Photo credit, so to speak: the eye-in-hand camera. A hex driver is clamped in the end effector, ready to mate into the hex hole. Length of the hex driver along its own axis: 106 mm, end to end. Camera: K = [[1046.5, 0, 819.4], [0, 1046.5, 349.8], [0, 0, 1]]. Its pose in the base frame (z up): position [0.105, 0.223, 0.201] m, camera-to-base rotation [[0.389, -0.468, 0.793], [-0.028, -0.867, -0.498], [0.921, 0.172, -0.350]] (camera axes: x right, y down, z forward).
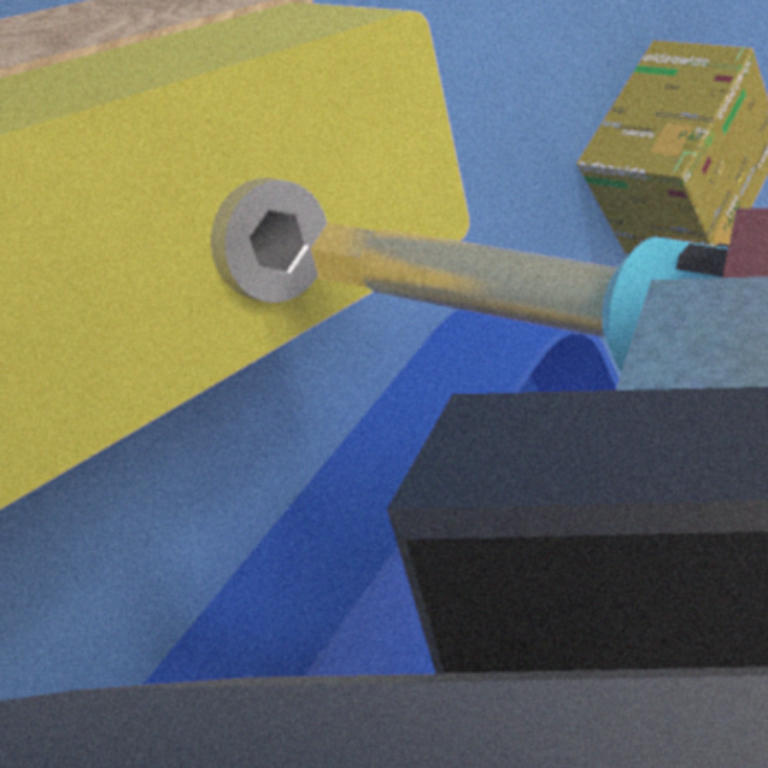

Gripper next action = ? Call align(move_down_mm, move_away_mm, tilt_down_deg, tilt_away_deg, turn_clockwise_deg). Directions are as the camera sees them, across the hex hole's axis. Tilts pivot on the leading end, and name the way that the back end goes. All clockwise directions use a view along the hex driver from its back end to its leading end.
align(-0.1, 0.2, 0, 0, 0)
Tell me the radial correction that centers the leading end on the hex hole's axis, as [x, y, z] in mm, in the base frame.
[0.2, 0.0, 0.0]
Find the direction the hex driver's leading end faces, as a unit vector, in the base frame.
[0.00, 0.00, -1.00]
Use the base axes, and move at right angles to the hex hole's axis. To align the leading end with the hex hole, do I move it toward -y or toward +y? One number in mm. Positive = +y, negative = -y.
0.0
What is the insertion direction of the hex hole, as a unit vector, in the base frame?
[0.00, 0.00, -1.00]
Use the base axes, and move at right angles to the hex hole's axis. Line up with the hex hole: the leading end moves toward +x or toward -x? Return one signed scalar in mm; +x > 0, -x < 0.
+0.2
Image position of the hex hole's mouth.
[279, 241]
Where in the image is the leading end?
[333, 252]
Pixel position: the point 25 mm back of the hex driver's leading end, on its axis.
[468, 276]
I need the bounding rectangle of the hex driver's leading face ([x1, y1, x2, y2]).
[312, 227, 353, 276]
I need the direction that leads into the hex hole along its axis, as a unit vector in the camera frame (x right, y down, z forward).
[-0.92, -0.17, 0.35]
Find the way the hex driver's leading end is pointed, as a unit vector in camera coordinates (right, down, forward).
[-0.92, -0.17, 0.35]
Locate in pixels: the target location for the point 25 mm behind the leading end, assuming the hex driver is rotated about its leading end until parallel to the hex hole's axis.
[468, 276]
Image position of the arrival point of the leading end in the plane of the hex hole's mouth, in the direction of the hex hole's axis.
[278, 242]
